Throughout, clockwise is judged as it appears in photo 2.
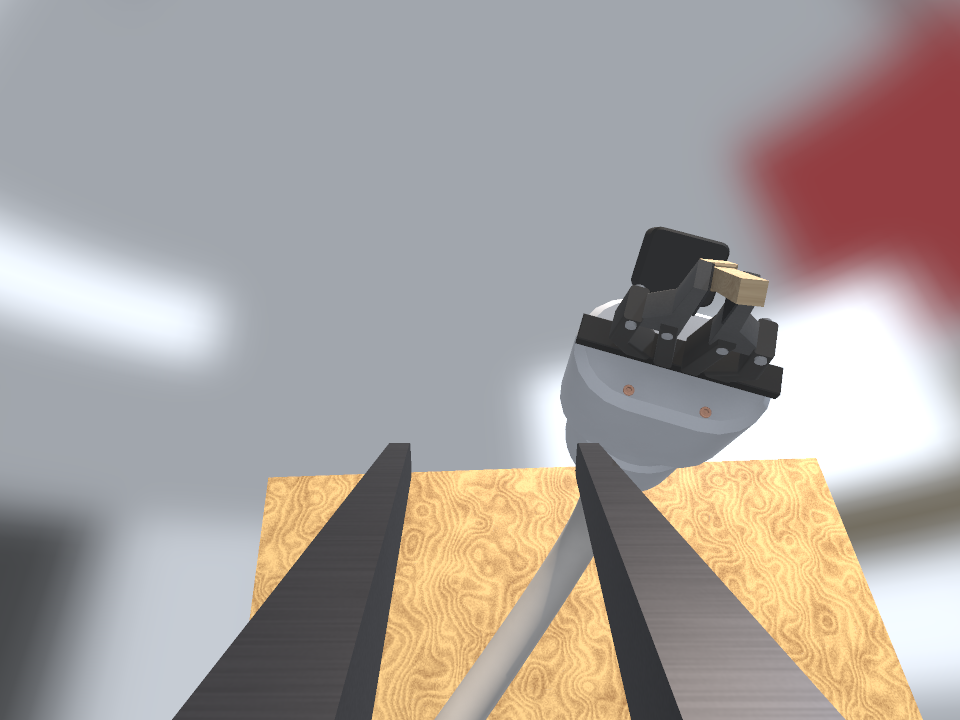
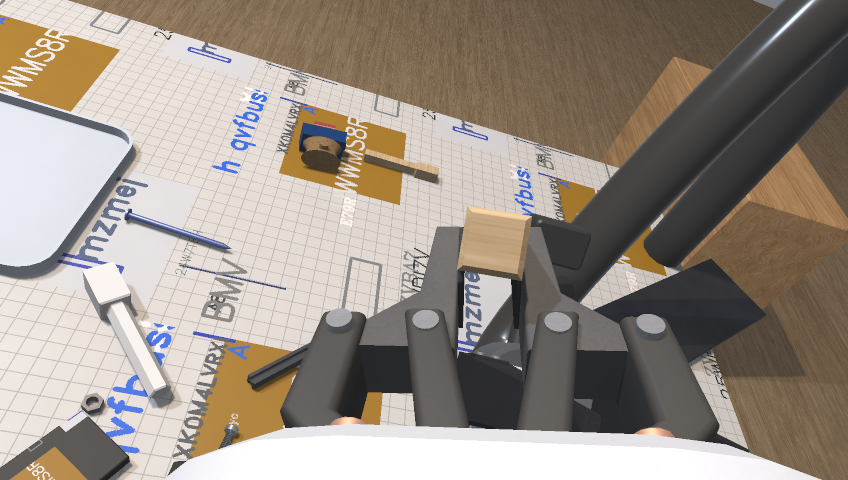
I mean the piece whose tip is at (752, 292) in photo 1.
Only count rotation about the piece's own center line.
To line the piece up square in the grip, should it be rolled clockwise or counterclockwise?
counterclockwise
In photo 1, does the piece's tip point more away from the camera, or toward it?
toward
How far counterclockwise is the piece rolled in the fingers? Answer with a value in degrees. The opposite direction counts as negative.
-8.8
